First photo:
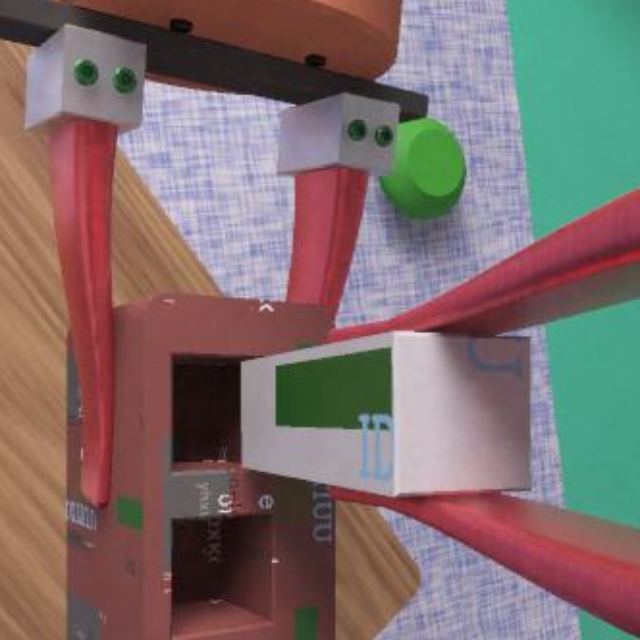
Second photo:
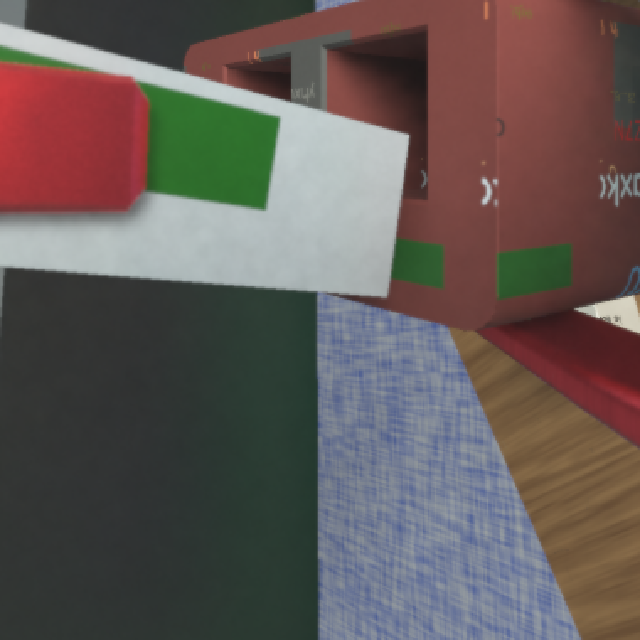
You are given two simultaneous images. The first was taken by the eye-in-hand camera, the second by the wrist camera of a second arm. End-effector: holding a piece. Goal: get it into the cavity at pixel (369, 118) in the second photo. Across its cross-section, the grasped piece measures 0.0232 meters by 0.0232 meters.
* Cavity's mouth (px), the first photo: (225, 413)
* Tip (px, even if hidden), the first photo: (289, 414)
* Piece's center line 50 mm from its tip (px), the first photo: (396, 414)
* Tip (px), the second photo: (350, 210)
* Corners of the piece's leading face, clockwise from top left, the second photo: (318, 141), (408, 140), (388, 292), (299, 271)
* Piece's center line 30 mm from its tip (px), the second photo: (174, 179)
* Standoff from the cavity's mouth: 3.7 mm
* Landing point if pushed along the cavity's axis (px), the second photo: (368, 209)
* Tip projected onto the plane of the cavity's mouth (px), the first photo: (280, 414)

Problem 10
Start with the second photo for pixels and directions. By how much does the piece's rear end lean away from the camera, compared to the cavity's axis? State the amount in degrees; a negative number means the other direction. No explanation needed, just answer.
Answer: -1

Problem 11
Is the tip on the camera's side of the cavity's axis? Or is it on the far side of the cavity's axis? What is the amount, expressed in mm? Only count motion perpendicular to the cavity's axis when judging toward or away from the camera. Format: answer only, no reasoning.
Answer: Far side, 0.5 mm

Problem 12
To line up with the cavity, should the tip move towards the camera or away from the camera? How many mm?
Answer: Towards, 0.5 mm

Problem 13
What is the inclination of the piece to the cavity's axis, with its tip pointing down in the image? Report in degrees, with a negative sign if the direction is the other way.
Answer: 10

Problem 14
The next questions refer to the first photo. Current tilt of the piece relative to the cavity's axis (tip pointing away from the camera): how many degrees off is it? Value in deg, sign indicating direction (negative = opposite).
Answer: 10

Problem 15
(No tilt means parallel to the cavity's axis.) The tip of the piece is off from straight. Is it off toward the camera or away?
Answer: away
